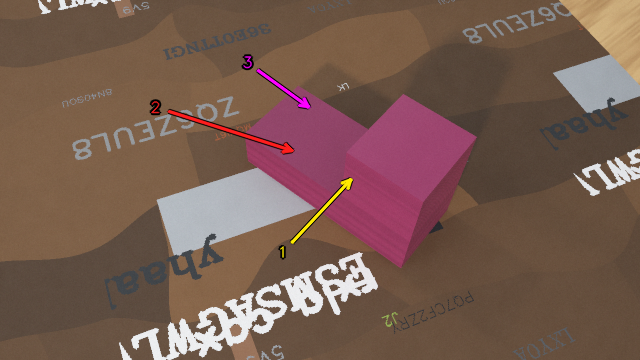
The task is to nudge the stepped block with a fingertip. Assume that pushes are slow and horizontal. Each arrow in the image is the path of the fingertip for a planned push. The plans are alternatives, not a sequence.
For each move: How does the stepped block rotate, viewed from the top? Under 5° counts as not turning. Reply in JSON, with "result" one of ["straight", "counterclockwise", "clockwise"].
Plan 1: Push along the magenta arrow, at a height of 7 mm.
{"result": "straight"}
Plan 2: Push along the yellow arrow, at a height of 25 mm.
{"result": "straight"}
